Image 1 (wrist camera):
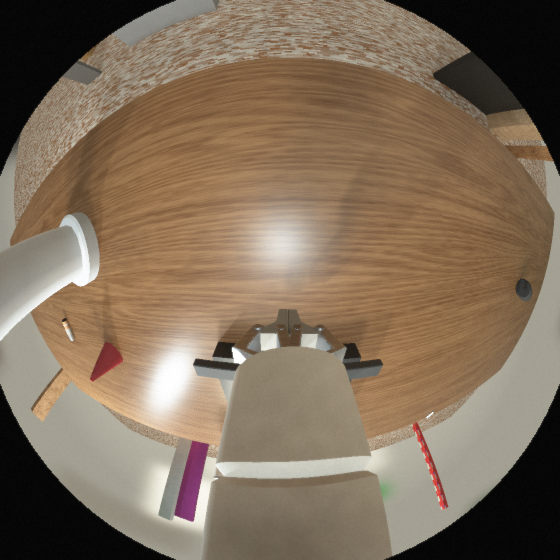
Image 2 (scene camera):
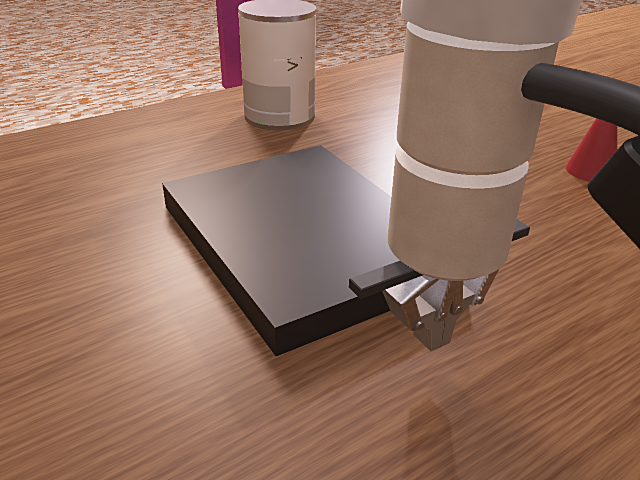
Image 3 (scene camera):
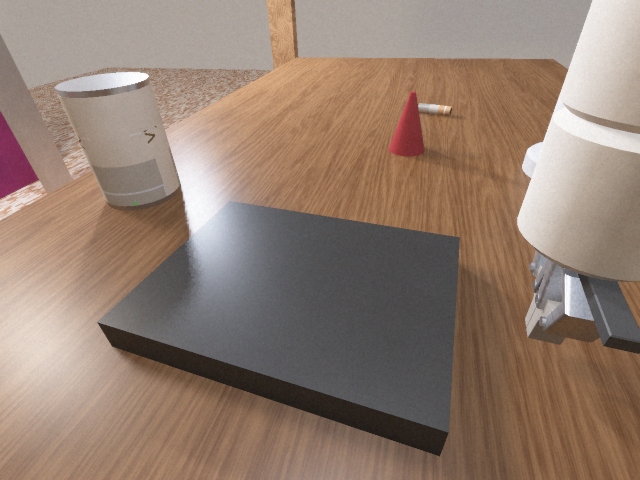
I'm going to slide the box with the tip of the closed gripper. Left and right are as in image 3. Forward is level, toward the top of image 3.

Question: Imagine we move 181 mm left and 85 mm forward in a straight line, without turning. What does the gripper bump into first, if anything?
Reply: The box
